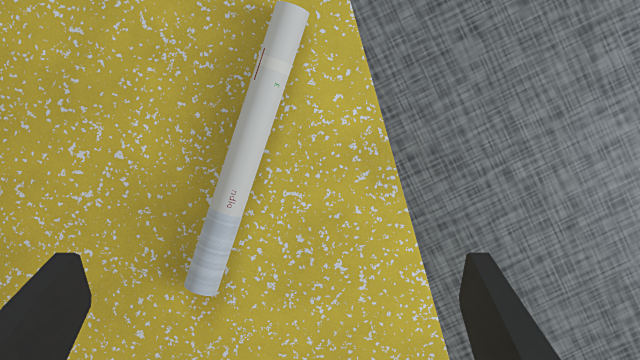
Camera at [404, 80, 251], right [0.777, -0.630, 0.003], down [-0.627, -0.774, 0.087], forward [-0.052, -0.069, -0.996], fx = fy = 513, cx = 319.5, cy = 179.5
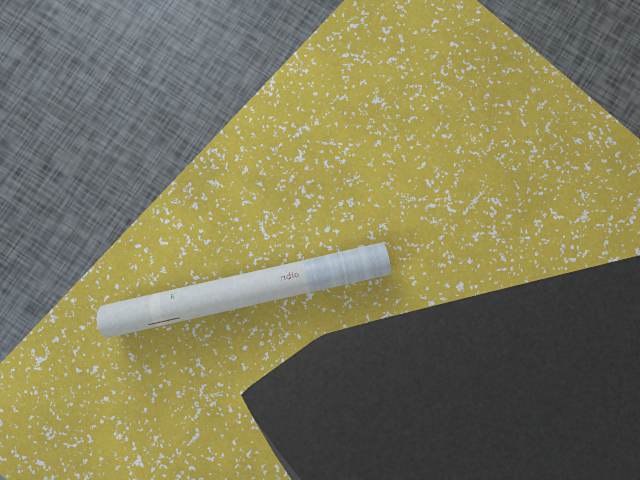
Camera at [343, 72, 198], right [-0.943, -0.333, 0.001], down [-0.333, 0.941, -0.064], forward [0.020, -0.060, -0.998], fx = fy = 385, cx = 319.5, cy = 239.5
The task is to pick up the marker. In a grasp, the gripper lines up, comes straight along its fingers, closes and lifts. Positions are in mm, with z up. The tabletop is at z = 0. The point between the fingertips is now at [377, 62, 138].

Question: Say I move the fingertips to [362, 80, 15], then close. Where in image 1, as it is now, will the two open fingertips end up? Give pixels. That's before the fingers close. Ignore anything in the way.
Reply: [155, 192] and [339, 192]

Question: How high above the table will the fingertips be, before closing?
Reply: 15 mm

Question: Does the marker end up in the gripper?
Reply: No.
